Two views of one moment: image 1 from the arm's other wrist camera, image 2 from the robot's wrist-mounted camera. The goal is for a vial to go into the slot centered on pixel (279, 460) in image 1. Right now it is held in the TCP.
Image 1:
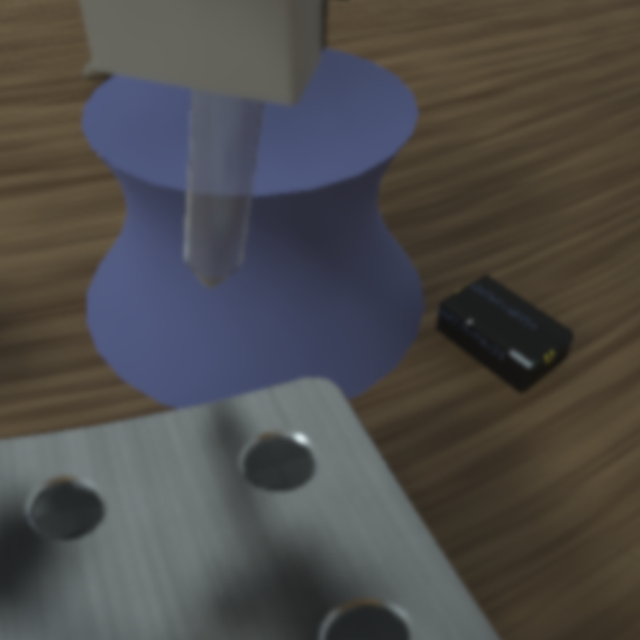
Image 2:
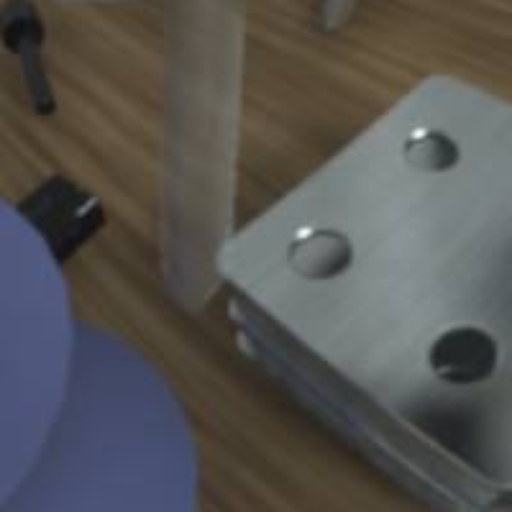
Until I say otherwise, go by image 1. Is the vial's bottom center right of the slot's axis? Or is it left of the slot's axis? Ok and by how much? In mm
Left, 9.6 mm
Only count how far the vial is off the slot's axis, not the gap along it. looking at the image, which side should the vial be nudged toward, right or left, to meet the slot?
right
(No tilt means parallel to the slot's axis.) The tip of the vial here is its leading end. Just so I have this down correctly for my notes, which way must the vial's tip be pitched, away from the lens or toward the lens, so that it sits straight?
Toward
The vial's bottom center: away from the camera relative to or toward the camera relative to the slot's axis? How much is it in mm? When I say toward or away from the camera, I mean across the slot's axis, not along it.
Away, 25.6 mm
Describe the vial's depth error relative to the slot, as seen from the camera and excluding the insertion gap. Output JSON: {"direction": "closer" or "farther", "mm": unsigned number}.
{"direction": "farther", "mm": 25.6}
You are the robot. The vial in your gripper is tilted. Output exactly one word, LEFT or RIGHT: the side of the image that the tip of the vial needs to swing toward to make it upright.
RIGHT
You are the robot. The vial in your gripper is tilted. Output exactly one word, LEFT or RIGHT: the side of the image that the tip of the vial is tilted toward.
LEFT
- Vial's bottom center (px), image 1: (210, 283)
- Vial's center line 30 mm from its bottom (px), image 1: (222, 160)
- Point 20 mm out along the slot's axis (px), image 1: (279, 379)
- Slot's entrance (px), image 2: (321, 251)
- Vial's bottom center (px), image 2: (194, 306)
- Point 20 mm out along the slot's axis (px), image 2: (314, 181)
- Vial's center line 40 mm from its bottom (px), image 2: (202, 74)
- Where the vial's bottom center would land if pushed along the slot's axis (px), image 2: (211, 353)
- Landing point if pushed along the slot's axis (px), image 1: (215, 349)
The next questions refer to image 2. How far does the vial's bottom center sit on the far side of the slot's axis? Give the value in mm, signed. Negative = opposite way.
-16.4
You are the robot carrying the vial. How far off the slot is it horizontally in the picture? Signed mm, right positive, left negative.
-21.9 mm
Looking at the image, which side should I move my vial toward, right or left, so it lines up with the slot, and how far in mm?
Right, 21.9 mm
